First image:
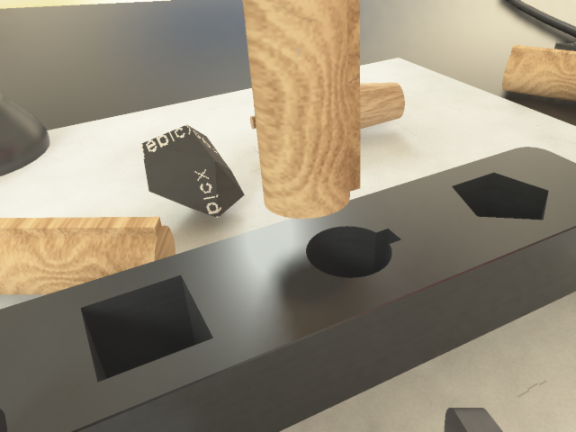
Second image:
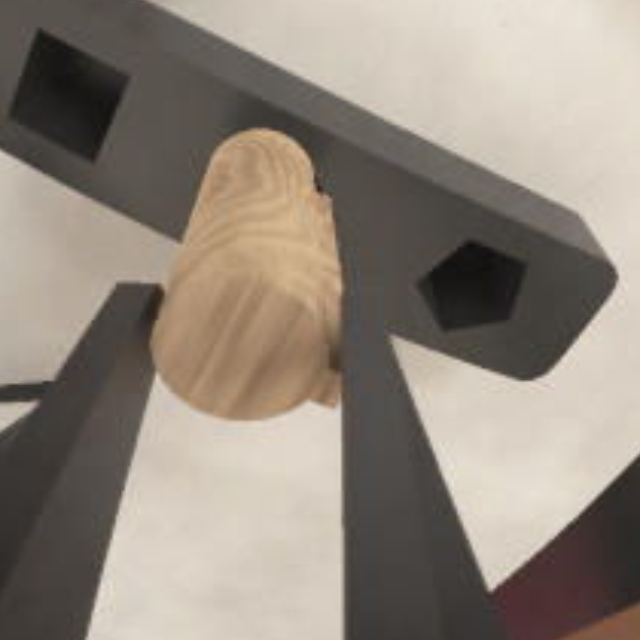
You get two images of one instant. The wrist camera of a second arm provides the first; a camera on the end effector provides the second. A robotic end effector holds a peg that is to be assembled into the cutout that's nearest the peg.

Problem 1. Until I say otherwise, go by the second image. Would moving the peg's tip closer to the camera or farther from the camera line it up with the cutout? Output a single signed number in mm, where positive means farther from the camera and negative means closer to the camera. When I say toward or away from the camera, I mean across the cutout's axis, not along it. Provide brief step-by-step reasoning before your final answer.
The second image: tip at (260, 180), cutout at (275, 202)
The first image: tip at (306, 198), cutout at (348, 250)
Let g be the gap along the axis, d the offset away from the second image's camera, and s the offset to the right in the second image
s ≈ -3.9 mm
In the second image it looks -3.7 mm out along the axis: 0.46 g + 0.89 d + 0.03 s = -3.7
In the first image it looks 11.9 mm out along the axis: 0.8 g - 0.4 d + 0.45 s = 11.9
Solving: g = 12.0 mm, d = -10.2 mm
So: 10.2

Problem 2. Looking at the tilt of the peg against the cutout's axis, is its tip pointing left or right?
Left

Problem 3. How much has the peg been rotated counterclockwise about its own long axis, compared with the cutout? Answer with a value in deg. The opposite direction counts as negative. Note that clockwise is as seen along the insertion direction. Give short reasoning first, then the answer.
Across its tip, its midline runs from (204, 153) to (316, 205)
Matched to the cutout, that would run from (204, 153) to (315, 205)
So it's rolled about 0°
So: 0

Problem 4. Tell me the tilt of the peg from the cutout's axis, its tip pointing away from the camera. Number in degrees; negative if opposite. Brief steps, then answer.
Tip at (260, 180)
50 mm back along its center line: (243, 321)
If it were straight, that would be at (222, 345)
The difference has a component of 27.5 px closer to the camera
At about 6.11 px/mm, that's 27.5 / 6.11 = 4.5 mm
Its back end leans asin(4.5 / 50) = 5° that way, so its tip points farther from the camera
So: 5

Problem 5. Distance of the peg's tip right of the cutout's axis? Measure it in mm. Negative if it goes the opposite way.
-3.9

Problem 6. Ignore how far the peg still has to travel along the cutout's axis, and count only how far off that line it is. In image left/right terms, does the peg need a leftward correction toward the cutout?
No
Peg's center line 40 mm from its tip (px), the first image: (295, 17)
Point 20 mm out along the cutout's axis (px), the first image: (350, 177)
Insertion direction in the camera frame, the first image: [0.04, 0.83, 0.56]
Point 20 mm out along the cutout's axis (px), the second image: (267, 250)
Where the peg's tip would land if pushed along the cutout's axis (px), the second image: (266, 155)
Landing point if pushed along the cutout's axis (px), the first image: (307, 239)
